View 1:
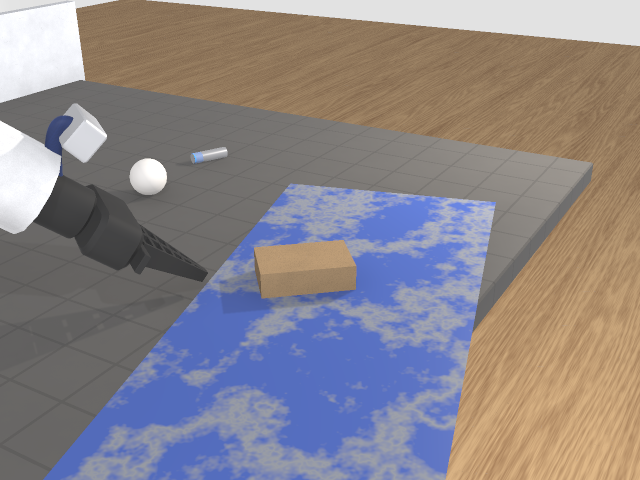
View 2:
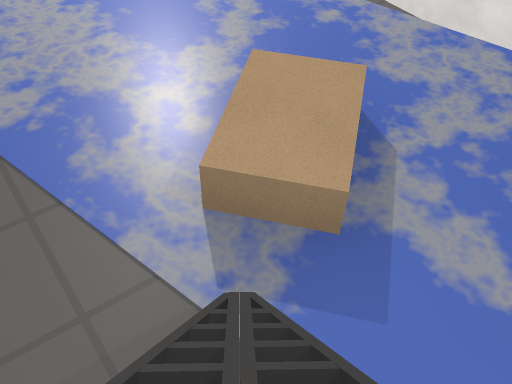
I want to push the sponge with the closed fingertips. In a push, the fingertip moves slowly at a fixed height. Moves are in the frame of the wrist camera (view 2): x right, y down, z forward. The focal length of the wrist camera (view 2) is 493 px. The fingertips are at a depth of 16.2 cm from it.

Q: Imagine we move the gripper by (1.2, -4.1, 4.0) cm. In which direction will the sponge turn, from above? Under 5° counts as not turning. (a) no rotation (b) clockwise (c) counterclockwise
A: a
